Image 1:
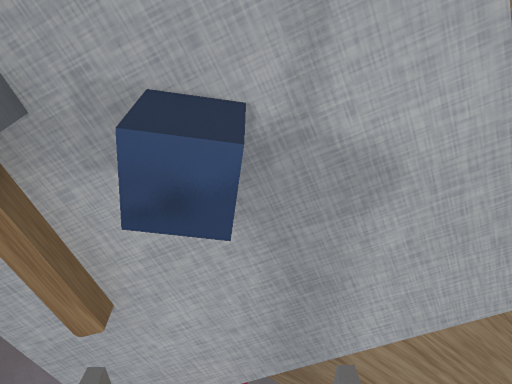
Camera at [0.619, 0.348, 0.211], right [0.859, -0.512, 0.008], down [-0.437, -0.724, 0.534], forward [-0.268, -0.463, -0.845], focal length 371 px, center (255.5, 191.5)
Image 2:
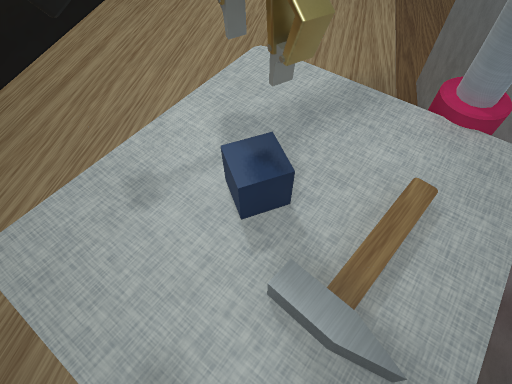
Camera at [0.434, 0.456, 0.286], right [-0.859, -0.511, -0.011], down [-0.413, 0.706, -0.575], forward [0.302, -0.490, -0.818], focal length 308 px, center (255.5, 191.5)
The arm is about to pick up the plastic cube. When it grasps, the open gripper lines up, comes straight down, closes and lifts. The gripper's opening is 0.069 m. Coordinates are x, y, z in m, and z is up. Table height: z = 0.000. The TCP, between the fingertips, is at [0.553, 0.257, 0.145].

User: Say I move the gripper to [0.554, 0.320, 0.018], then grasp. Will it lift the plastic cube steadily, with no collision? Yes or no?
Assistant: No

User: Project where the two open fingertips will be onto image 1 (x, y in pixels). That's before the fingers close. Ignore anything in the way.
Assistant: [107, 87] and [240, 87]
